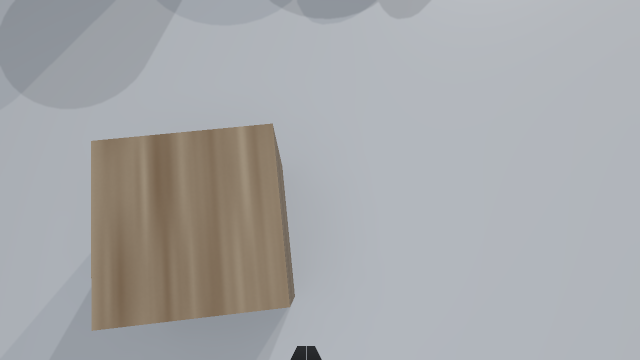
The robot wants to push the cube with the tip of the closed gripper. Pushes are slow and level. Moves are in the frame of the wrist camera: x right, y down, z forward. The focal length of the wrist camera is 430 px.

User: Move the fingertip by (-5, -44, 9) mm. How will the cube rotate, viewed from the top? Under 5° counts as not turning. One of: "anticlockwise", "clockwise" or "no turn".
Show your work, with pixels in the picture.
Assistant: The push goes from (306, 354) to (291, 206).
In the picture, it goes mostly up.
The center of mass is at (208, 230). Projected to the push's height, it's at (198, 226).
The push's line passes right of the center of mass.
Pushing up, right of the center of mass, turns it counterclockwise.
Answer: anticlockwise
